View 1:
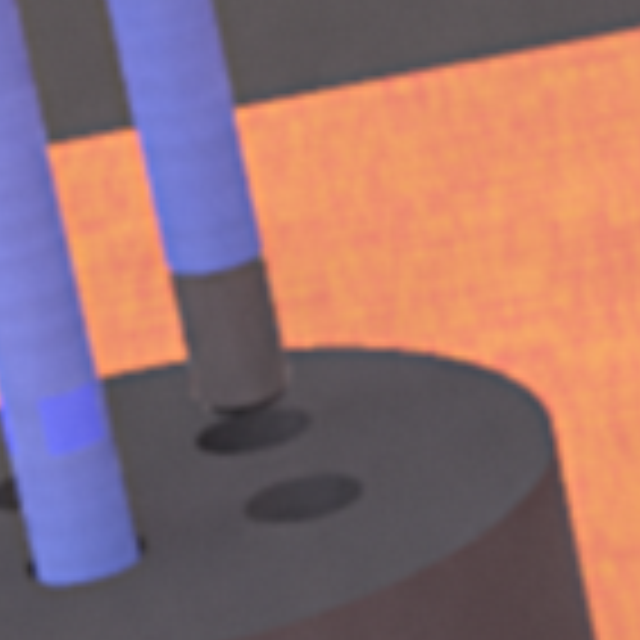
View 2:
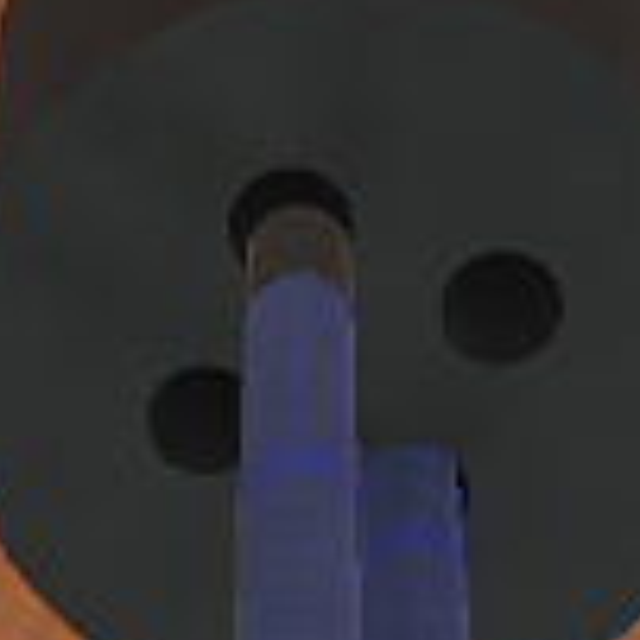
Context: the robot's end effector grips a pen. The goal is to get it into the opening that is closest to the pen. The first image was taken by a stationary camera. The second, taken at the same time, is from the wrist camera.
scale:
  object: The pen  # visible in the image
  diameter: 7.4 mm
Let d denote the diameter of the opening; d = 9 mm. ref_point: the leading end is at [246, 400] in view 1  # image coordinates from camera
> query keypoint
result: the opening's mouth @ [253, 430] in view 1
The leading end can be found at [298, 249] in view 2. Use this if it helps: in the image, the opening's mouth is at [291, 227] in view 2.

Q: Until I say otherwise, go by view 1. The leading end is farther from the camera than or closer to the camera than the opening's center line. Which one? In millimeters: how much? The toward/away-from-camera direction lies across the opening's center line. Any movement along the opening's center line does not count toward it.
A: Closer, 1 mm
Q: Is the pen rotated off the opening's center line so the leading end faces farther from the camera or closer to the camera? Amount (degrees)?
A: 0°
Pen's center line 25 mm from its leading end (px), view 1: [178, 89]
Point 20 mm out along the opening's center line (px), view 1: [200, 184]
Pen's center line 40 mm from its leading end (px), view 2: [298, 534]
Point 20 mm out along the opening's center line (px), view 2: [291, 357]
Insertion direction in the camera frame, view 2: [0.00, -0.65, 0.76]
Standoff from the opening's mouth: 3 mm
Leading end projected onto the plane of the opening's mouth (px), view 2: [298, 232]
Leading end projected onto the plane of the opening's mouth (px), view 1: [253, 433]
